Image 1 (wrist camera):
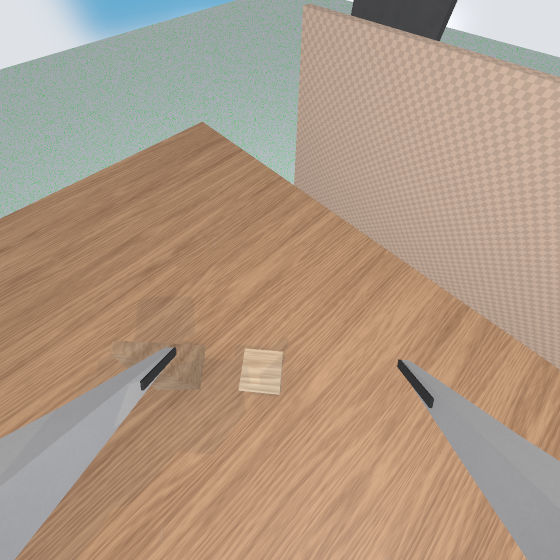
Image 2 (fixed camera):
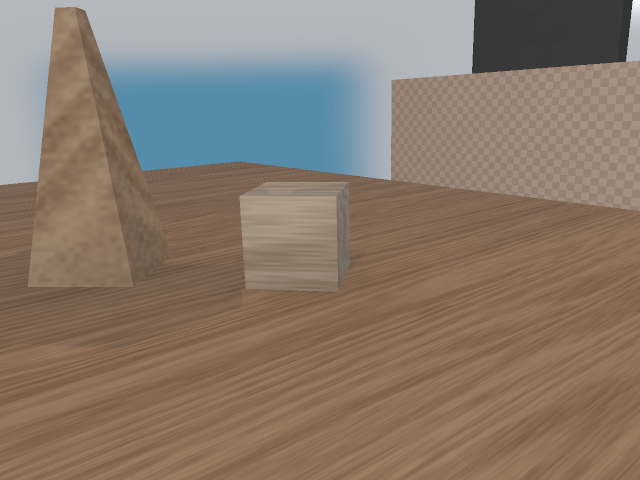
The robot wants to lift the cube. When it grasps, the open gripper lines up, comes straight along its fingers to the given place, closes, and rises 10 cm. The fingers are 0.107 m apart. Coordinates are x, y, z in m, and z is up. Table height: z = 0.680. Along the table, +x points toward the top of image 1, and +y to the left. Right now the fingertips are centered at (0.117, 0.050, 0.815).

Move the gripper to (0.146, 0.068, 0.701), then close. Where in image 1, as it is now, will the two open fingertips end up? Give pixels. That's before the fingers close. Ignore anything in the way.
(212, 341) and (319, 347)

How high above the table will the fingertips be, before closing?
0.021 m

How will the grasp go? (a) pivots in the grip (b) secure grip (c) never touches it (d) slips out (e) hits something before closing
b
